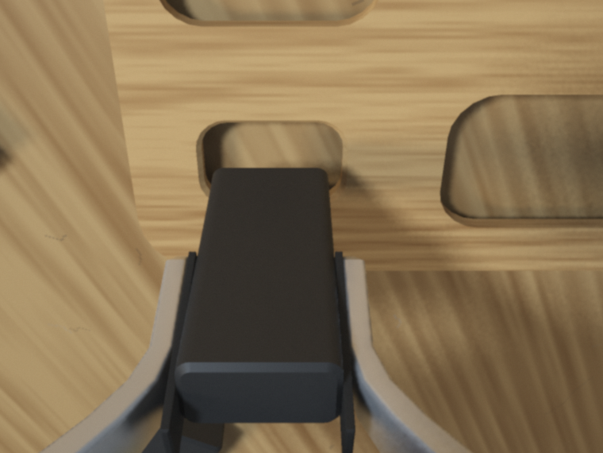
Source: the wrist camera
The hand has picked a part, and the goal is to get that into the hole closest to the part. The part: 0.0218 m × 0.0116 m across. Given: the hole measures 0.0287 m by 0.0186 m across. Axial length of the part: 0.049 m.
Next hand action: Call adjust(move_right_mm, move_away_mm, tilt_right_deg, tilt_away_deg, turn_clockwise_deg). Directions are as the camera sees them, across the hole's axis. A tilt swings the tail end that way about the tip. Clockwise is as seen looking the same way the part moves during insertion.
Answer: adjust(0.0, 0.0, 0, 0, 0)
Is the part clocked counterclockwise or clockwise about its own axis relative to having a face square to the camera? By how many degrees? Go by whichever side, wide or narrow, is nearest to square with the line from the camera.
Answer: Counterclockwise, 4 deg
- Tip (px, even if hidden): (271, 191)
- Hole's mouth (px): (272, 165)
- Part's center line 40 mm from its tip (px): (262, 344)
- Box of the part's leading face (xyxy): [217, 169, 323, 212]
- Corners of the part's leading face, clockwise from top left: (217, 169), (323, 169), (322, 212), (220, 212)
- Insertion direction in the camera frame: [0.00, -0.55, 0.84]
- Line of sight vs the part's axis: 33 deg
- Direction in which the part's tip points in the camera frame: [0.00, -0.55, 0.84]
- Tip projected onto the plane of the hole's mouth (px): (272, 165)
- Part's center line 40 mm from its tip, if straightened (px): (262, 344)
